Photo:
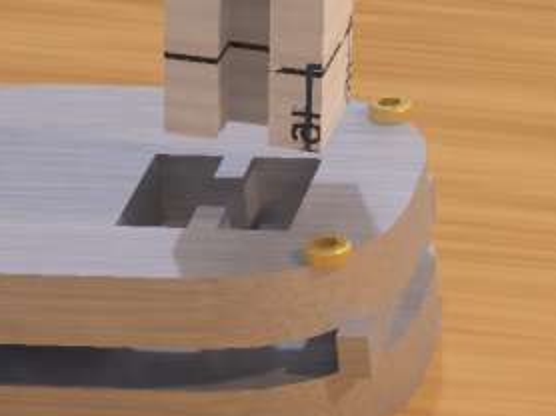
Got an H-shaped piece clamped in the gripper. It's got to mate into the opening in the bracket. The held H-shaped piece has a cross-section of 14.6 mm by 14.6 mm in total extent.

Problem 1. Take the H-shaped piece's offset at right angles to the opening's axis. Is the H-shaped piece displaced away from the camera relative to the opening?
No
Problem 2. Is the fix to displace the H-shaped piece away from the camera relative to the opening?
Yes
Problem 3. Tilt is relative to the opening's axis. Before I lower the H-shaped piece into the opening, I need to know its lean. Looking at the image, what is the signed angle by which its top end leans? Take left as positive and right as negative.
-7°
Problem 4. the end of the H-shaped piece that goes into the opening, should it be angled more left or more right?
right
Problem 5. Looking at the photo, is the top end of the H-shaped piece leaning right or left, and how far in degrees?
Right, 7°
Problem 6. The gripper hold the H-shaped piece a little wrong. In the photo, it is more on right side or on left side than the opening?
Right side
